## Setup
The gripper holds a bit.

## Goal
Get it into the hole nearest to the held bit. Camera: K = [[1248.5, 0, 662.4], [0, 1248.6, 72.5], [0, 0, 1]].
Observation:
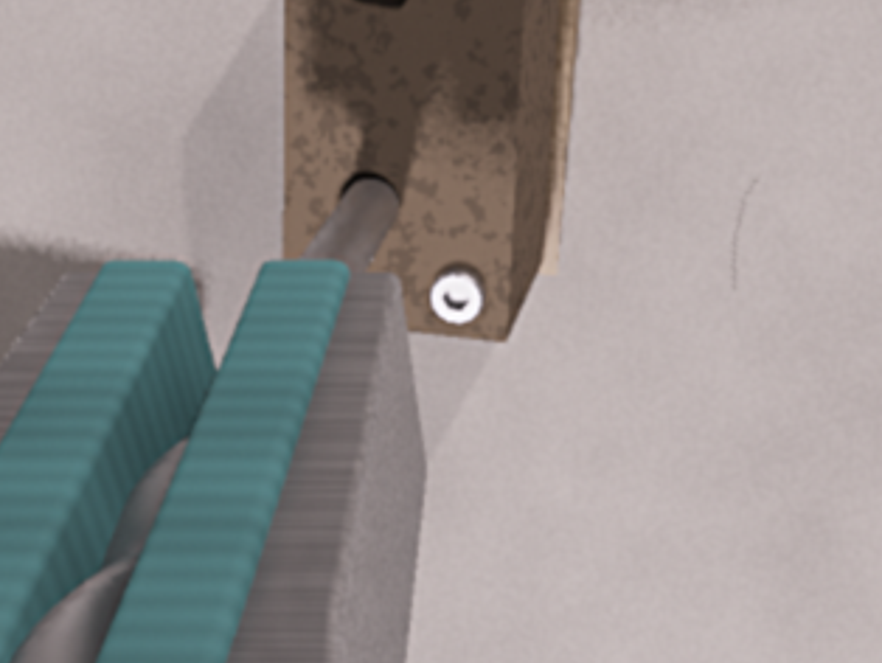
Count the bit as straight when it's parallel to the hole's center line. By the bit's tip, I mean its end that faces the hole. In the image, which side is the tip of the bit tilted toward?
Left

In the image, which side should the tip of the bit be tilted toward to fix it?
Right

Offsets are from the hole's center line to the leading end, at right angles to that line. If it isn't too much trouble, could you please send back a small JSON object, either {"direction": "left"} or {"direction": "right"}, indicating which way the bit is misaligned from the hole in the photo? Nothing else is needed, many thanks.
{"direction": "right"}

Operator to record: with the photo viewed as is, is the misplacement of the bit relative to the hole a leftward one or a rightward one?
Rightward

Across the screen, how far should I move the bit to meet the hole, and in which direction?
0.8 mm to the left
